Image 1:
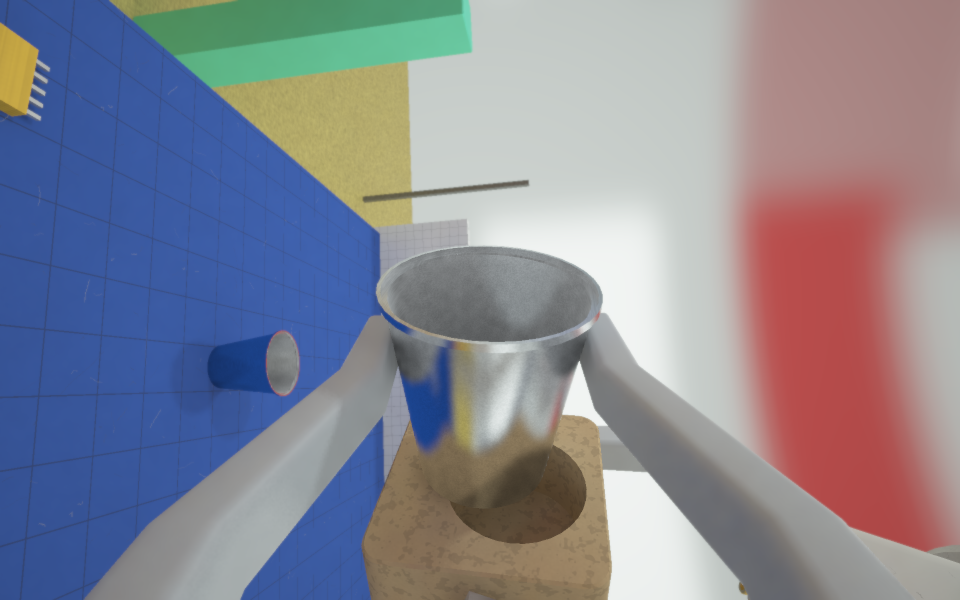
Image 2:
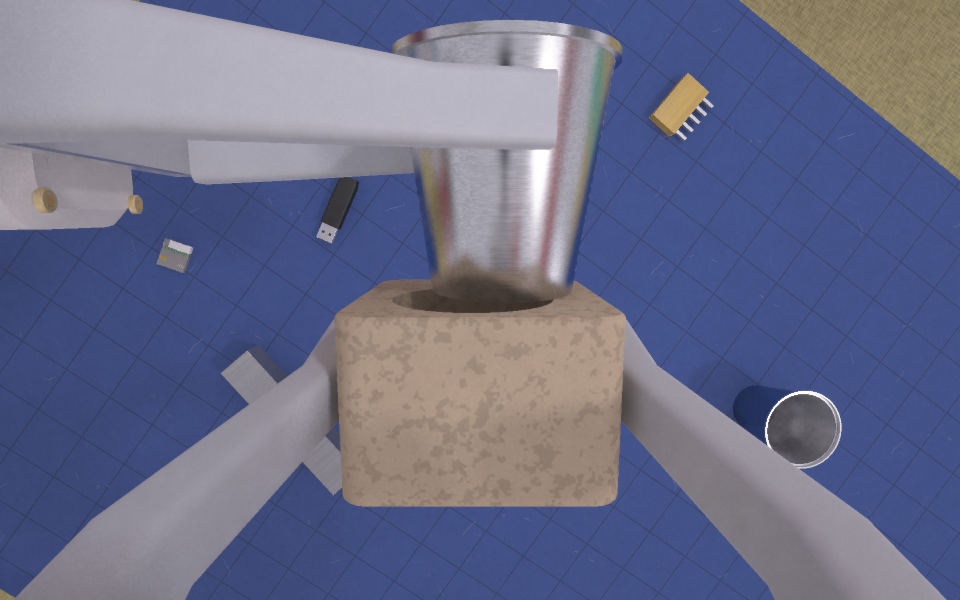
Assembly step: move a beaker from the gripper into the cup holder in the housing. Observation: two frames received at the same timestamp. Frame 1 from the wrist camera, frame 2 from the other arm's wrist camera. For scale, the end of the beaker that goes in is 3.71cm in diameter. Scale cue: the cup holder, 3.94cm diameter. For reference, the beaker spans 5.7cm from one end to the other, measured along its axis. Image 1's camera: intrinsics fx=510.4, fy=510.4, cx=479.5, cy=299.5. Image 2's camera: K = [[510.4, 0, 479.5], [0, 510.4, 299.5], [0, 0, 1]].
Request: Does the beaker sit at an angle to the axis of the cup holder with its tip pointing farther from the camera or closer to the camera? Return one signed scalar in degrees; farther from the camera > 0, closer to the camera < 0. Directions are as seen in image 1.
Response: 0
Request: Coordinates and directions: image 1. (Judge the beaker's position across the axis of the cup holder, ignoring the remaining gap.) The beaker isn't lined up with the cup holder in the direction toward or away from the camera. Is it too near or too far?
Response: Too far
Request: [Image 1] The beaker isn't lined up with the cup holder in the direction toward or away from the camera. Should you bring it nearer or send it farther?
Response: Nearer
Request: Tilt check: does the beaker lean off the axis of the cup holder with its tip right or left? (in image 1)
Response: Left
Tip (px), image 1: [483, 458]
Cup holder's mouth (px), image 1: [516, 483]
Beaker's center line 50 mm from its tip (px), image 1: [488, 311]
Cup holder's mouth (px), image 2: [472, 298]
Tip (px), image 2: [501, 288]
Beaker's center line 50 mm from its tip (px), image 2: [504, 89]
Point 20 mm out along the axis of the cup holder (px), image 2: [472, 216]
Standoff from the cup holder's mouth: 0.10 cm
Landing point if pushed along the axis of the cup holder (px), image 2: [501, 291]
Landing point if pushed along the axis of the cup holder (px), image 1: [483, 460]
